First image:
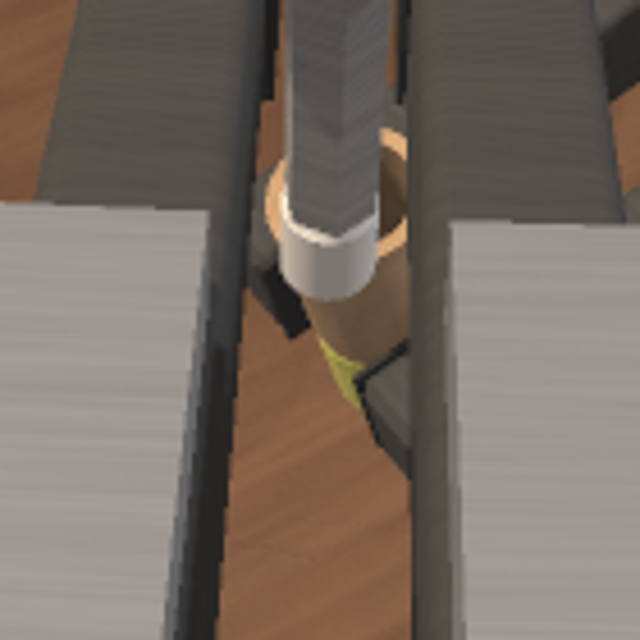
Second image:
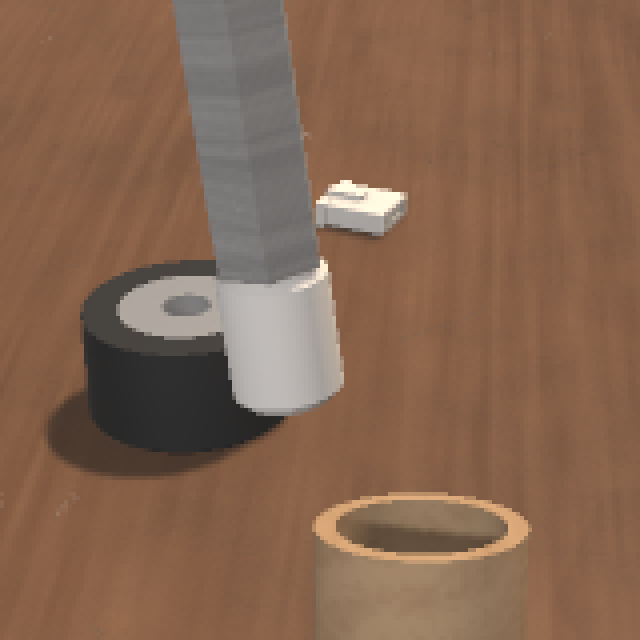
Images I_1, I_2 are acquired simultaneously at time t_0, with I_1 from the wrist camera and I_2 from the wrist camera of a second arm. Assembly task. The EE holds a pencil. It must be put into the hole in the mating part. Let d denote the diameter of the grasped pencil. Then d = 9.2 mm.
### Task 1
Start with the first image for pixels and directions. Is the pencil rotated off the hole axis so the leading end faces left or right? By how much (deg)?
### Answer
Left, 13 deg
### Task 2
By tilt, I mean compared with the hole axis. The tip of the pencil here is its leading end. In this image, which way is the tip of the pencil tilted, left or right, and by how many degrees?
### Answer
Left, 13 degrees
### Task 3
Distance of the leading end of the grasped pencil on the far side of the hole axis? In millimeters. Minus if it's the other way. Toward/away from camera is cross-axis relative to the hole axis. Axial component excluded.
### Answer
-12.8
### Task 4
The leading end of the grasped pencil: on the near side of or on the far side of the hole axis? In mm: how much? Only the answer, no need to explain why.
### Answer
Near side, 12.8 mm
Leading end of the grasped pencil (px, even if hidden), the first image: [327, 265]
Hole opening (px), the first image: [347, 194]
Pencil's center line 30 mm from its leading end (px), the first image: [334, 80]
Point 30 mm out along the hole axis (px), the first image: [282, 20]
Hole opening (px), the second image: [421, 525]
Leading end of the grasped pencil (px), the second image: [290, 396]
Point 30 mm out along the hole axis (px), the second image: [427, 154]
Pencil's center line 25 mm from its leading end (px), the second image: [245, 111]
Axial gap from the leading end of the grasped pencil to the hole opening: 8.6 mm
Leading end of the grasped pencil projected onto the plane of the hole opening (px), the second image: [291, 494]
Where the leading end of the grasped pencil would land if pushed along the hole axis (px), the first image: [345, 308]
